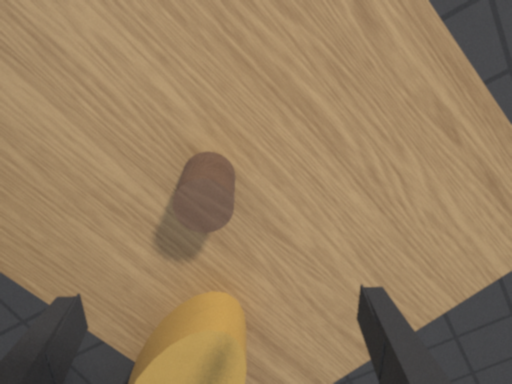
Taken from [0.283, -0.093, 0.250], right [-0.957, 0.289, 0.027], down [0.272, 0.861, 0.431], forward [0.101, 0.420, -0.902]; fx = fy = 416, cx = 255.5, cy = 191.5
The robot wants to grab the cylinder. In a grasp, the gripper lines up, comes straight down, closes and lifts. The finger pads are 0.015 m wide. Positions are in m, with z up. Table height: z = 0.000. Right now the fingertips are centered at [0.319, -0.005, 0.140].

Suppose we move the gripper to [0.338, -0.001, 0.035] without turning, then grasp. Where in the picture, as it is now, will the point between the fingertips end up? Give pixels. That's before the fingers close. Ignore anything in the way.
[200, 194]

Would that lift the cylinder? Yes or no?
Yes
